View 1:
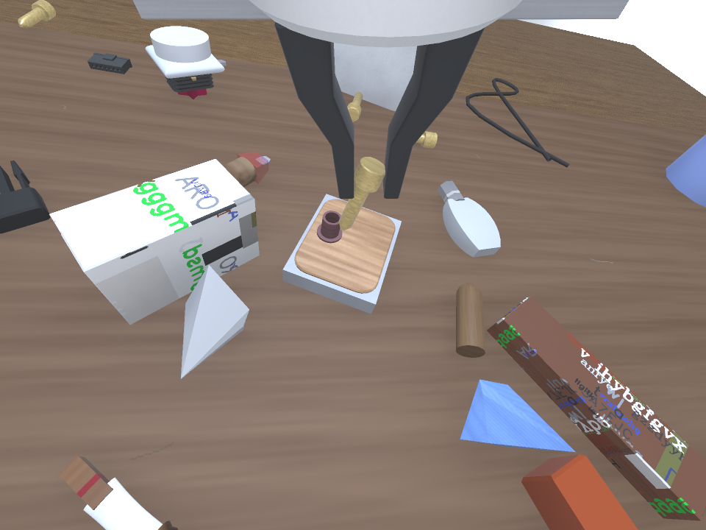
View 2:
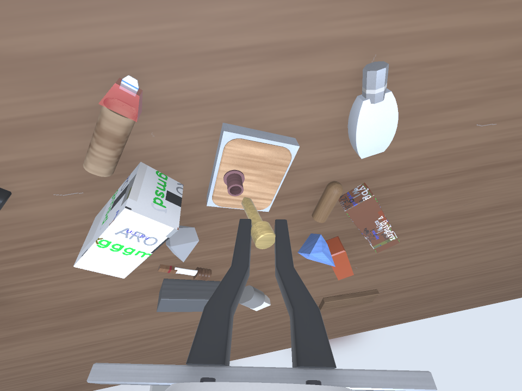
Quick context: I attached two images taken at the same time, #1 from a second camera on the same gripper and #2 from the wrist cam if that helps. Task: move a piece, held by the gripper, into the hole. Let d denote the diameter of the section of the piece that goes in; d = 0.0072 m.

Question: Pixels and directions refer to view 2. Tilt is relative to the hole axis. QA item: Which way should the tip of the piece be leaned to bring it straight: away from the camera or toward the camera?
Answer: The tip should be leaned 4.5° toward the camera.
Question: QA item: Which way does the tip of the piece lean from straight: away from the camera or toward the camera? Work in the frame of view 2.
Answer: The tip leans 4.5° away from the camera.
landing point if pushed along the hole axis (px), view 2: (244, 197)
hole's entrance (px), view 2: (235, 190)
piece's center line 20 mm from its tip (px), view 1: (356, 199)
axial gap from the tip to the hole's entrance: 0.4 mm
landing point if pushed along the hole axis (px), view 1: (342, 229)
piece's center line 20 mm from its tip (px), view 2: (254, 217)
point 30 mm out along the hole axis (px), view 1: (341, 171)
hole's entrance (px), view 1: (332, 217)
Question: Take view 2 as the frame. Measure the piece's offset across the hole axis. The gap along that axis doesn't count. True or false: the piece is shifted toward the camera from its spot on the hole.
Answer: False
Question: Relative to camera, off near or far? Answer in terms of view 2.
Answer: Far
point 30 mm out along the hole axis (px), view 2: (240, 226)
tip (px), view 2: (244, 198)
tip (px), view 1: (342, 229)
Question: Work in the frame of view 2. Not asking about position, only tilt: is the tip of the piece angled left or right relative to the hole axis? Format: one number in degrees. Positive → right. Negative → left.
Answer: -11.0
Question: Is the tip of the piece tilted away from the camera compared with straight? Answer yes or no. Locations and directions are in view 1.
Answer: no
